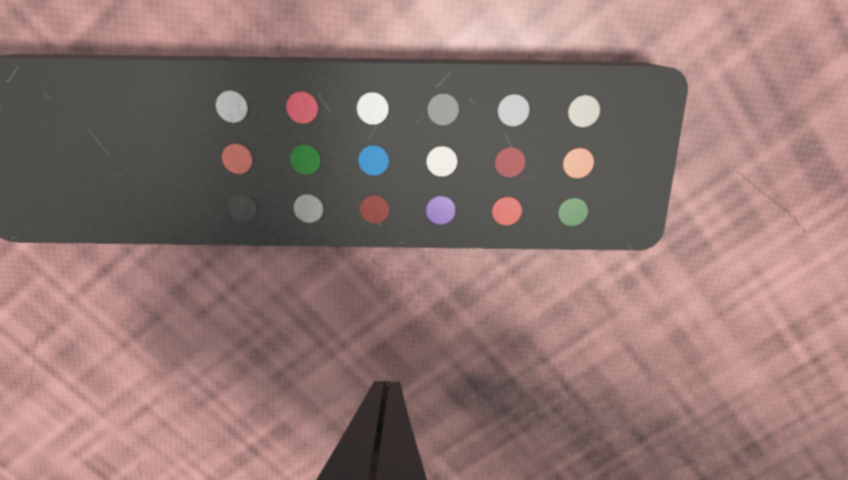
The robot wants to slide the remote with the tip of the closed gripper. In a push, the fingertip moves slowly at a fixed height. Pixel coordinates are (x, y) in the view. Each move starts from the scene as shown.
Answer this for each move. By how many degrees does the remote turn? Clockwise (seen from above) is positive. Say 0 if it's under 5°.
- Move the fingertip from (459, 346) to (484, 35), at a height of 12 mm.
-34
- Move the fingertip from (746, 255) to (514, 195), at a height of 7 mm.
0
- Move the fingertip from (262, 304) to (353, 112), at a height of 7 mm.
0
